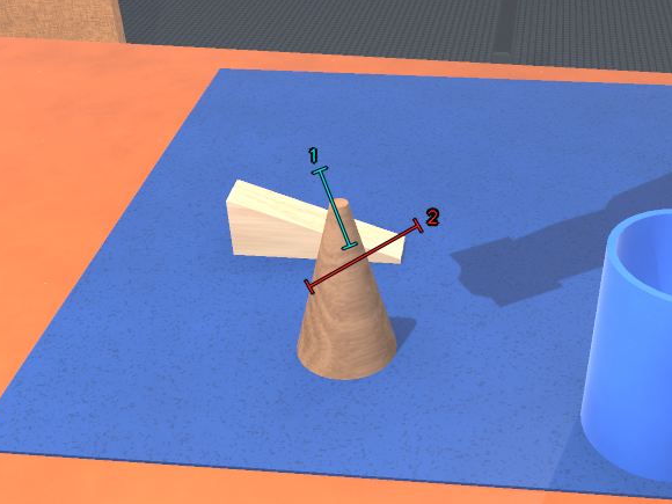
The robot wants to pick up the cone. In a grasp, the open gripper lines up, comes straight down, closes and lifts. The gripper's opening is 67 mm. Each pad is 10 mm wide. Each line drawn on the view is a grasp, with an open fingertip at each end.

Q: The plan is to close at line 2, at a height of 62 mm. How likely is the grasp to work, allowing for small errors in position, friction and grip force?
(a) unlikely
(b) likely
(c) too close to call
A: a
